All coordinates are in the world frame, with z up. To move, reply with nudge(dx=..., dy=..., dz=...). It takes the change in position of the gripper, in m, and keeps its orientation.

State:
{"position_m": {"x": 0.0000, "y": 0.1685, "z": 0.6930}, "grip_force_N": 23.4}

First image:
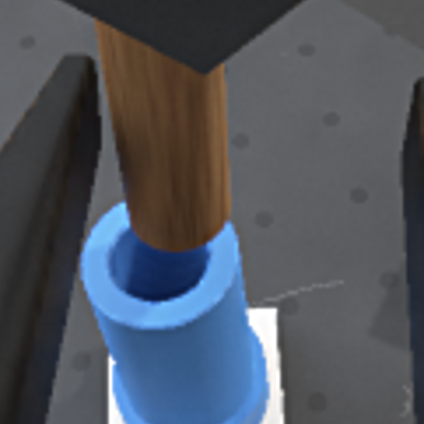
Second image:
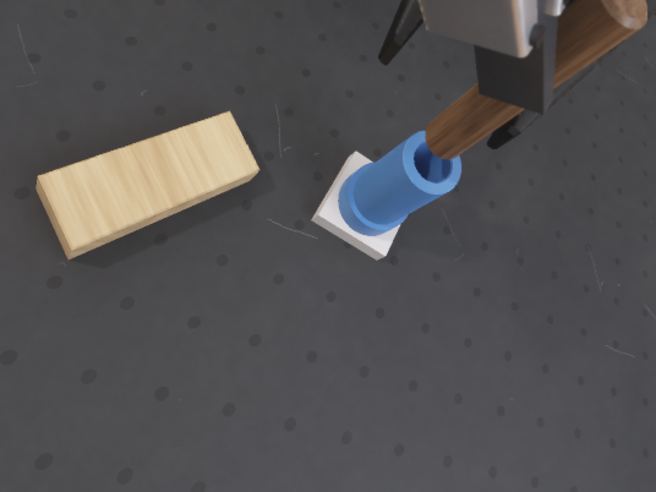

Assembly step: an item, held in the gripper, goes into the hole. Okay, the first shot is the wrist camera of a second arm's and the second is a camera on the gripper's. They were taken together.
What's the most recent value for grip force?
23.4 N
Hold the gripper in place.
nudge(dx=0.0000, dy=0.0000, dz=0.0000)
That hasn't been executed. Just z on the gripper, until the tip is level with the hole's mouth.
nudge(dx=0.0000, dy=0.0000, dz=-0.0123)
